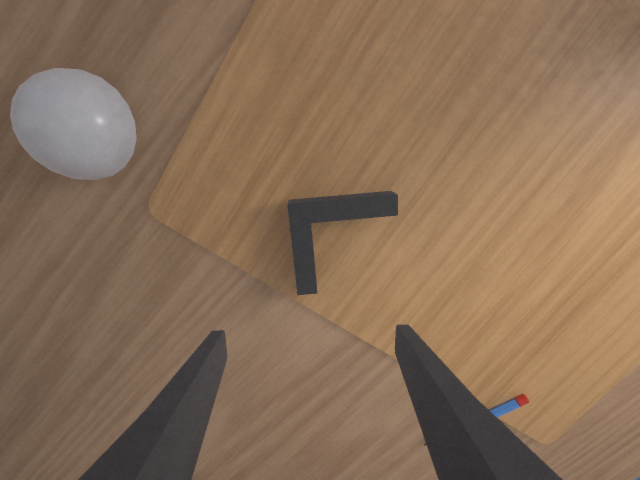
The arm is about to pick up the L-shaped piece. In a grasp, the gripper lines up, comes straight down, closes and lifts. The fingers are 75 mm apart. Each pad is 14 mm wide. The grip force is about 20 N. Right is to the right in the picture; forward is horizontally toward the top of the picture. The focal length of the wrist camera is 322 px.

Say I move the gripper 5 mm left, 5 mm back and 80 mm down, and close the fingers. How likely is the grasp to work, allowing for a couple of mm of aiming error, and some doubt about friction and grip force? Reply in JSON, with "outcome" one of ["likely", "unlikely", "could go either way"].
{"outcome": "unlikely"}
